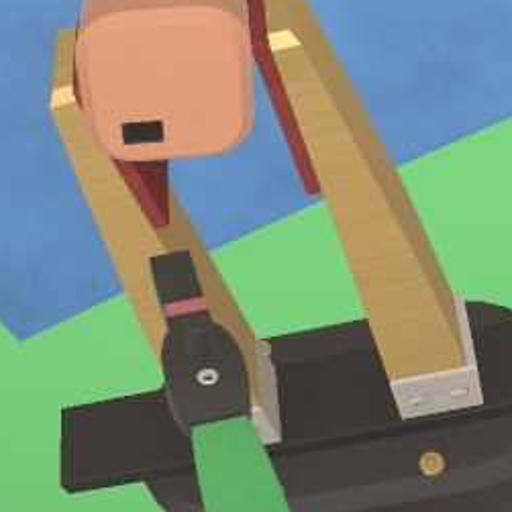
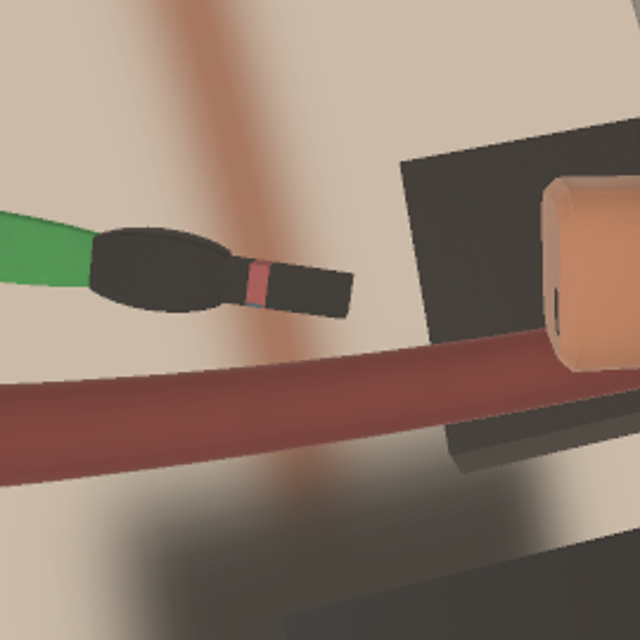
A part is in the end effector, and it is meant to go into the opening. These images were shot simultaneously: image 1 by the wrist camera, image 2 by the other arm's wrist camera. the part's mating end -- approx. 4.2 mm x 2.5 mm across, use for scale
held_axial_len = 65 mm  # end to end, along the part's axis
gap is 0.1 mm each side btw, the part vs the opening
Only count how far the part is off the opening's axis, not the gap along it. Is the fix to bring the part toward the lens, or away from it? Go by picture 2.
Away from the lens, 2.7 mm.
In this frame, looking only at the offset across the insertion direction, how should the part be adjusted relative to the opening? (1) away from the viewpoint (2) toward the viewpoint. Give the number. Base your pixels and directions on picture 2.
1
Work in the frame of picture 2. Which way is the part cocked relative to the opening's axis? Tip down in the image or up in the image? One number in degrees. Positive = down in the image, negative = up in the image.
11
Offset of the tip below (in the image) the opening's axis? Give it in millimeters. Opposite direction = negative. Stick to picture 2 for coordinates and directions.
-2.5
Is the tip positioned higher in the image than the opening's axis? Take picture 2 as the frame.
Yes
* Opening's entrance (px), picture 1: (142, 132)
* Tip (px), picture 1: (169, 262)
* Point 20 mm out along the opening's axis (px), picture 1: (137, 245)
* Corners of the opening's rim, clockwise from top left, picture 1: (122, 124), (160, 121), (162, 140), (125, 143)
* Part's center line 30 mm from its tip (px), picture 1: (239, 486)
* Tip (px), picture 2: (350, 296)
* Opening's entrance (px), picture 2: (556, 311)
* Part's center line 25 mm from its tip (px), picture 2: (74, 257)
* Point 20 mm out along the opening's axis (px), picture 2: (360, 320)
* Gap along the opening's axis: 20.7 mm
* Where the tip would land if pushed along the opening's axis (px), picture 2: (558, 287)
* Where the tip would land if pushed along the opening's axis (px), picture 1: (170, 144)
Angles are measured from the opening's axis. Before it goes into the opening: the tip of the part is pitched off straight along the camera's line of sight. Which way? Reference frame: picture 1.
Away from the lens
